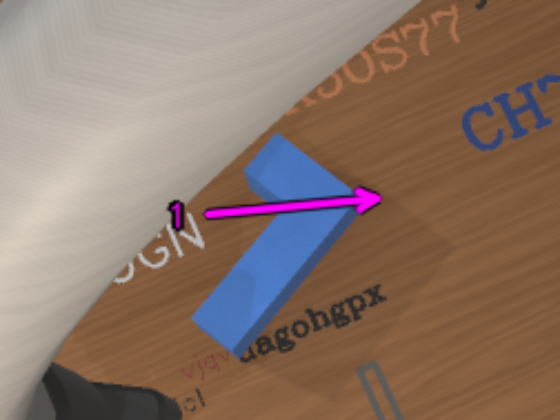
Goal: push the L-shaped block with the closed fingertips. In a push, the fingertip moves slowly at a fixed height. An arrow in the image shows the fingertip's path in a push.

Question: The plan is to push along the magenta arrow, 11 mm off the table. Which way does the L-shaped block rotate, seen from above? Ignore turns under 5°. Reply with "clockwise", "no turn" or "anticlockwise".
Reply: clockwise

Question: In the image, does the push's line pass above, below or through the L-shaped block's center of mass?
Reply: Above it

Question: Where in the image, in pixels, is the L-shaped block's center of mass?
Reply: (279, 244)

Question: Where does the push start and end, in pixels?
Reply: From (208, 214) to (376, 198)
